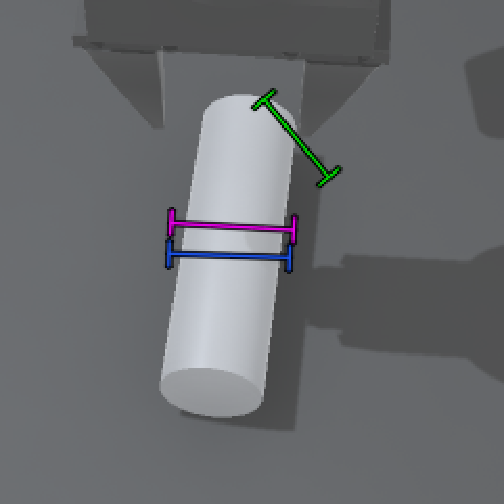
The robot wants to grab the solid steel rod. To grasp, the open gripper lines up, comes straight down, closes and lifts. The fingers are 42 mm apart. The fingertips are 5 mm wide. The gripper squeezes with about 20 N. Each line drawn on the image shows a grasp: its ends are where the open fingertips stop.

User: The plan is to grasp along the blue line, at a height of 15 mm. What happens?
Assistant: It's held firmly, and lifts cleanly.
